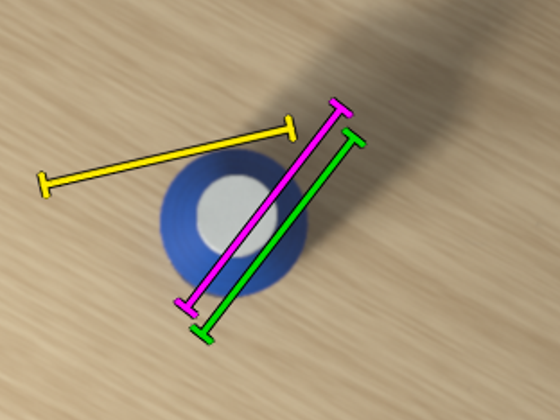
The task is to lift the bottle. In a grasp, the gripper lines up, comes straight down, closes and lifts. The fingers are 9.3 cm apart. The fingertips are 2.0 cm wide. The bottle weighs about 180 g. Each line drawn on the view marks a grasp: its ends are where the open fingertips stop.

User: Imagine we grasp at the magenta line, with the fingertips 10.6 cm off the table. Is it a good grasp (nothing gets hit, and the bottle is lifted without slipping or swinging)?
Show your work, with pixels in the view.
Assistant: Open fingertips: (186, 308) and (341, 108)
Way in: clear.
The fingers overlap it by 2.1 cm from their tips.
Width at the pads: 2.9 cm
Once gripped, the pads press on it head-on.
Weight: about 180 g
Center of mass: (231, 227), 0.5 cm horizontally from the middle of where it's gripped
The pads can hold that.
Answer: Yes
